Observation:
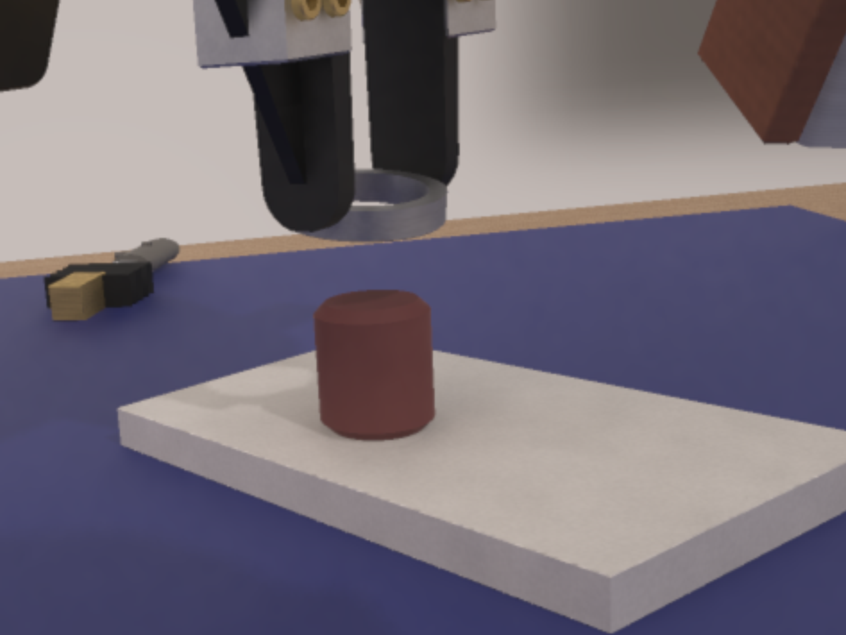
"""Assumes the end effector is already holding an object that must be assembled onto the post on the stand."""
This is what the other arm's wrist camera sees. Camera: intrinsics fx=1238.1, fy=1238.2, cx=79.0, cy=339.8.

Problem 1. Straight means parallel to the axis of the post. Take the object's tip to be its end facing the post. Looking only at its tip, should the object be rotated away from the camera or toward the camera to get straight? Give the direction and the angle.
Toward the camera, 7°
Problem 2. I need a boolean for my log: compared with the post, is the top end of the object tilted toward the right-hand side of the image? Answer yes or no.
yes
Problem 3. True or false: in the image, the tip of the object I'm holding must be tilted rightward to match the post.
True
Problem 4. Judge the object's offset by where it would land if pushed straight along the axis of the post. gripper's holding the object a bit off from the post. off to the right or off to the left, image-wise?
to the left
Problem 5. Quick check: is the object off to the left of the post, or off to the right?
It's off to the left.
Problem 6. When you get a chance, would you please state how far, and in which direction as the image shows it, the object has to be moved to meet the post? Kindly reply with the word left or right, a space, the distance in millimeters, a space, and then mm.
right 1 mm
